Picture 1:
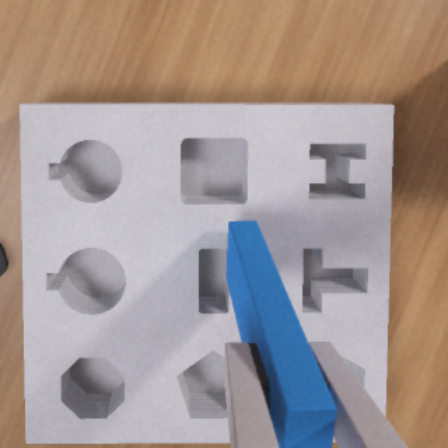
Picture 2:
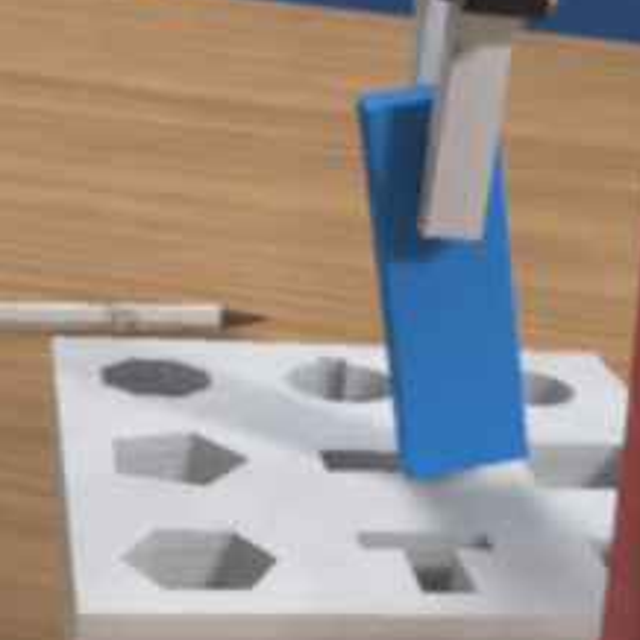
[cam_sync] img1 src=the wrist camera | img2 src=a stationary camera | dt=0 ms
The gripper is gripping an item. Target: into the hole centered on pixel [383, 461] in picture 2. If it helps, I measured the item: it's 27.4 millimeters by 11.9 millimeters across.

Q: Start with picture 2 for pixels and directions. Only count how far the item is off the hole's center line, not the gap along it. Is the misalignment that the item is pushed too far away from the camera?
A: No

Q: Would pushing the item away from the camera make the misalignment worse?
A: No

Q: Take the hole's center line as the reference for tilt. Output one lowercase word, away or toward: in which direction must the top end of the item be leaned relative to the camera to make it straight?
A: away

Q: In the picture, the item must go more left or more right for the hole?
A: More left

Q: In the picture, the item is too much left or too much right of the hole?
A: Too much right

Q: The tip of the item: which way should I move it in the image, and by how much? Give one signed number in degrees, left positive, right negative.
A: 11.4°

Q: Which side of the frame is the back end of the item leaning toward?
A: Left

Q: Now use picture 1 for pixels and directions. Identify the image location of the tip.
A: [241, 250]

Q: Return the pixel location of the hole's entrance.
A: [213, 281]

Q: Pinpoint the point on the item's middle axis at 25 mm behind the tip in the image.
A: [253, 289]

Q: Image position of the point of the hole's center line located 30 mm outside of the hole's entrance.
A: [220, 316]

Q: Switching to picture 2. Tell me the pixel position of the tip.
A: [463, 458]

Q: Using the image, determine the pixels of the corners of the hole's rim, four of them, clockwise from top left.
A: [316, 449], [438, 452], [451, 473], [326, 471]

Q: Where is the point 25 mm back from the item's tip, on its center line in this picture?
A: [452, 355]

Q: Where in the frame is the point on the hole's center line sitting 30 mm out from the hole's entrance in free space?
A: [396, 336]

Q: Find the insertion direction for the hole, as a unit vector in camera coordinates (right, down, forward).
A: [-0.09, 0.96, 0.25]

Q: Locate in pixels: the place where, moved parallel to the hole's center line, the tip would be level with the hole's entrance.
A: [460, 481]

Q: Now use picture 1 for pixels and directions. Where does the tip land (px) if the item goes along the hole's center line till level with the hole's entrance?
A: [239, 245]

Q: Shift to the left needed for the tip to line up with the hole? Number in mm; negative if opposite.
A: 15

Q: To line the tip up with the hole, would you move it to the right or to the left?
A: left
